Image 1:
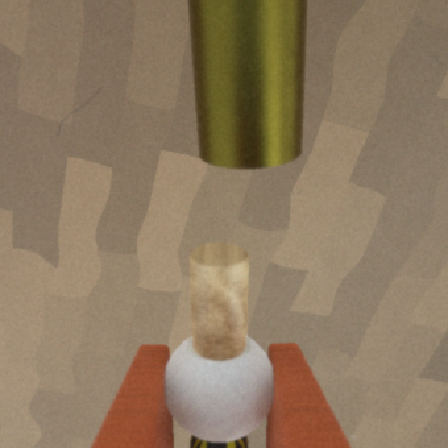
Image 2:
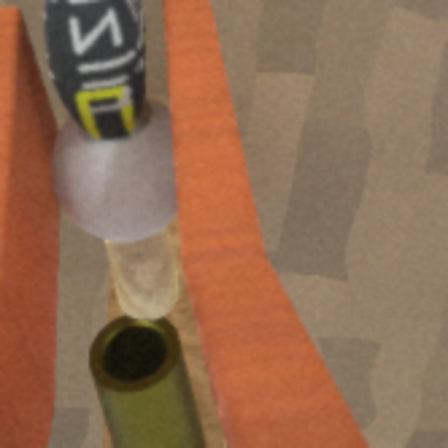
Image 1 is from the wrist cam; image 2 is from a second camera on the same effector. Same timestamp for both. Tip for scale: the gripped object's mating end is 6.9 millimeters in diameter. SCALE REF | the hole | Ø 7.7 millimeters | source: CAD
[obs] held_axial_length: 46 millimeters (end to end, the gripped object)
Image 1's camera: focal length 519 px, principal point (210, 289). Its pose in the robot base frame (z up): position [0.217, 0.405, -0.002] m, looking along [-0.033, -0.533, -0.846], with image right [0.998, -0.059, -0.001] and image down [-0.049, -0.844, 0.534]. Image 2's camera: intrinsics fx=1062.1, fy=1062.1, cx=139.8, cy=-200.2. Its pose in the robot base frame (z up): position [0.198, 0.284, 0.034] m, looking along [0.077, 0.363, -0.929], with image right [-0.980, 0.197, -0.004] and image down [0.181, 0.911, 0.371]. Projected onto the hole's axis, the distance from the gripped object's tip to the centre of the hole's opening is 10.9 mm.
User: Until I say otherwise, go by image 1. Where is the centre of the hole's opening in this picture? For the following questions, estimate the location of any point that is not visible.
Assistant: (250, 151)

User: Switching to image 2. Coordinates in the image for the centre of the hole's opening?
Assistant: (134, 350)

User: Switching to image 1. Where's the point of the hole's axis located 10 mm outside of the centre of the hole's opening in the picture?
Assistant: (251, 235)

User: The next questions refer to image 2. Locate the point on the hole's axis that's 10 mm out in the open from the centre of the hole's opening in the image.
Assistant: (116, 287)

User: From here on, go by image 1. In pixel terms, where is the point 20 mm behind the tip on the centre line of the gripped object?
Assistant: (219, 389)

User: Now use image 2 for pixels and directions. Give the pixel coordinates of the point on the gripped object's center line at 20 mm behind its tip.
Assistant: (121, 157)

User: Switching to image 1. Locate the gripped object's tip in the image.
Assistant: (219, 254)

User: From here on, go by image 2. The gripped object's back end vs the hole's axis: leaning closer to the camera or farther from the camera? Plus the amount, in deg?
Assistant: 3.4° closer

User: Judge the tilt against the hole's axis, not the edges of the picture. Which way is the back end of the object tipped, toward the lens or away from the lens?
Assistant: Toward the lens

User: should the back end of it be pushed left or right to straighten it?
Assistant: left

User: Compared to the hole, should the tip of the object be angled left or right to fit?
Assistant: Right.

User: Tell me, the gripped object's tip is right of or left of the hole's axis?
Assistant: right

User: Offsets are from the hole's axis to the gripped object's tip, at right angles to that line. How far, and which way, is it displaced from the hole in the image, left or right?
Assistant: 3.2 mm right

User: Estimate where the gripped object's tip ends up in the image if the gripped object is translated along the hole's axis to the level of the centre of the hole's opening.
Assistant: (167, 365)

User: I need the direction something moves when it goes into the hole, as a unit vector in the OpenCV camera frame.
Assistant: [0.20, 0.91, 0.36]

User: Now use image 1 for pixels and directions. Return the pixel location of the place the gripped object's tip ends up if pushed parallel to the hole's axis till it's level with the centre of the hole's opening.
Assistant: (214, 161)

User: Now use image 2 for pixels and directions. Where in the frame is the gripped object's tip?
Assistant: (149, 294)

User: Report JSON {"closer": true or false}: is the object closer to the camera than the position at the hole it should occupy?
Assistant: {"closer": true}

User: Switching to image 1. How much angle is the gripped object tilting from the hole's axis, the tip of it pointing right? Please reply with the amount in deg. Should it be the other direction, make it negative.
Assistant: 2.9

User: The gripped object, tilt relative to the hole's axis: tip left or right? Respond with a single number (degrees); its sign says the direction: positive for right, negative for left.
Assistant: 2.9
